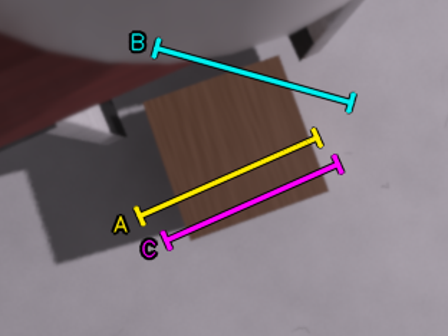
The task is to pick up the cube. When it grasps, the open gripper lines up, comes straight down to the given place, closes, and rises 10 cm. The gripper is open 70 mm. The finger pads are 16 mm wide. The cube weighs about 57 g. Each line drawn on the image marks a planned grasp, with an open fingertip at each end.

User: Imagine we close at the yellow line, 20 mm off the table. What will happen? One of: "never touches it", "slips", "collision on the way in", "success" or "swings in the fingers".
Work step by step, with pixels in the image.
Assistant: Open fingertips: (139, 216) and (317, 137)
Way in: clear.
The fingers overlap it by 26 mm from their tips.
Width at the pads: 46 mm
Once gripped, the pads press on it about 5° from head-on.
Weight: about 57 g
Center of mass: (233, 149), 8 mm horizontally from the middle of where it's gripped
The pads can hold that.
Answer: success
